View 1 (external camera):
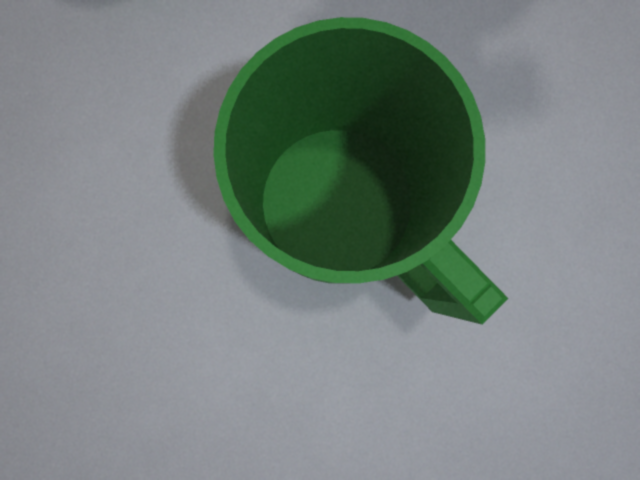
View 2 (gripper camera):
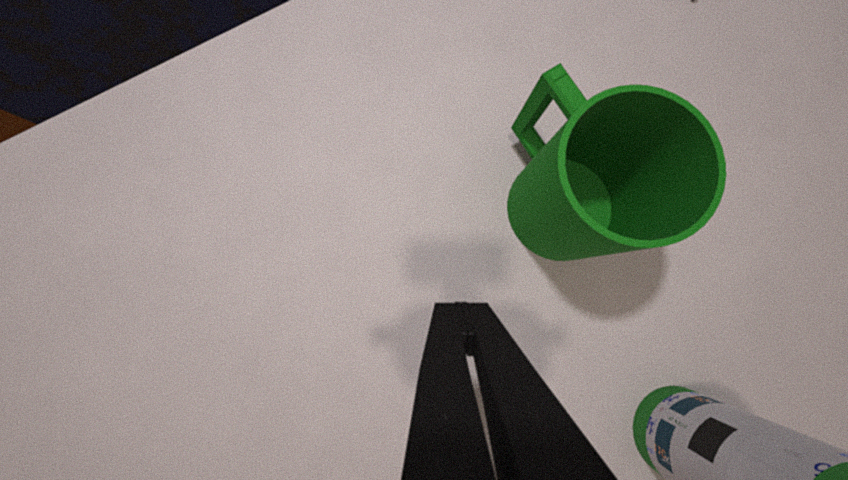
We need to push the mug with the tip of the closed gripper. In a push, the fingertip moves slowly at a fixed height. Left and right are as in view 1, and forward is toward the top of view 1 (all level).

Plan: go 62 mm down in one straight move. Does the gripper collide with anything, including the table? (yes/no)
no
